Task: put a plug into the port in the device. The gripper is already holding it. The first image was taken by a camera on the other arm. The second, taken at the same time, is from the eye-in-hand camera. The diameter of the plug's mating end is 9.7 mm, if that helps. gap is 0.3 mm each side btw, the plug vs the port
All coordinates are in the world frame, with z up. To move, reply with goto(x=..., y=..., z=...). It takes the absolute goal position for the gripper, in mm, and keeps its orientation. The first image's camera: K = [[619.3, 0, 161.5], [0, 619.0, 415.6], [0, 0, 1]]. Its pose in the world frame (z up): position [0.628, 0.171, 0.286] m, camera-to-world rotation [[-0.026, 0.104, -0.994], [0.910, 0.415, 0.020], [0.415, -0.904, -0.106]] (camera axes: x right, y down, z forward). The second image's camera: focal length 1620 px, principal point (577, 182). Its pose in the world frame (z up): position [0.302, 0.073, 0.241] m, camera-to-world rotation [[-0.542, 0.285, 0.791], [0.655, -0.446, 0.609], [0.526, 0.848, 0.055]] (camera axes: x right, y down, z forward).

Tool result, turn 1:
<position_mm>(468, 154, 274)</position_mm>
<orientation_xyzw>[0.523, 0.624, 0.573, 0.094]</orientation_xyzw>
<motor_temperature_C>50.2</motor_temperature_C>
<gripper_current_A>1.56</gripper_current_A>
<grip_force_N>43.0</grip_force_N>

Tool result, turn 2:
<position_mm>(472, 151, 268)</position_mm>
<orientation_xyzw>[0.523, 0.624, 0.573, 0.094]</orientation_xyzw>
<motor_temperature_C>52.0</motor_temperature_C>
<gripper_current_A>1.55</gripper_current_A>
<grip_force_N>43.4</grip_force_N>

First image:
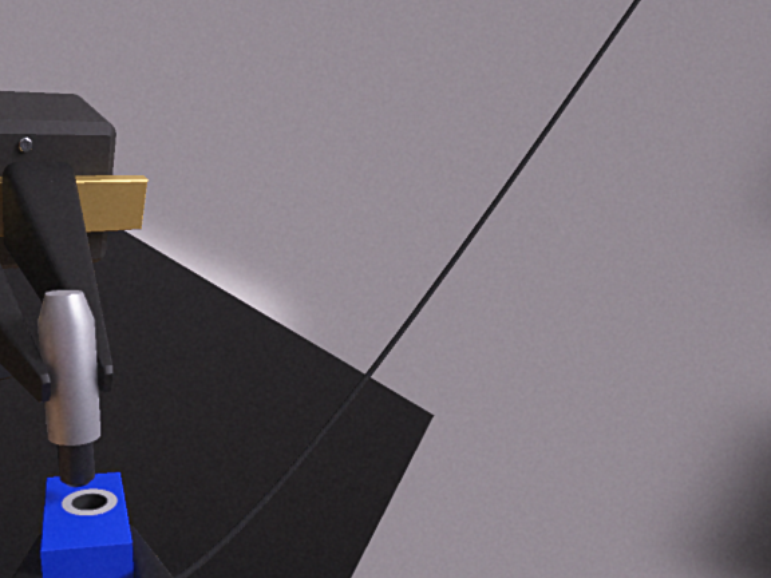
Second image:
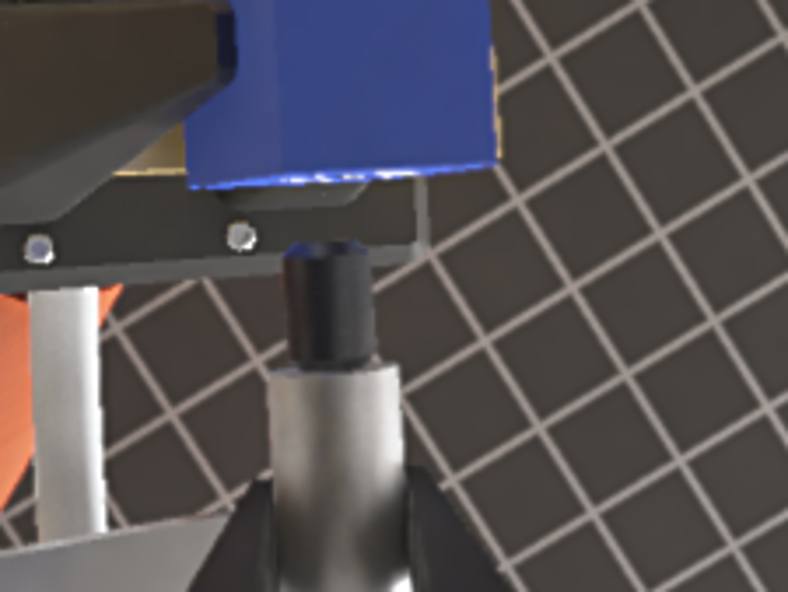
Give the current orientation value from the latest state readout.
[0.523, 0.624, 0.573, 0.094]

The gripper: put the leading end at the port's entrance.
goto(x=469, y=156, z=263)

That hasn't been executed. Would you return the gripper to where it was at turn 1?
goto(x=468, y=154, z=274)
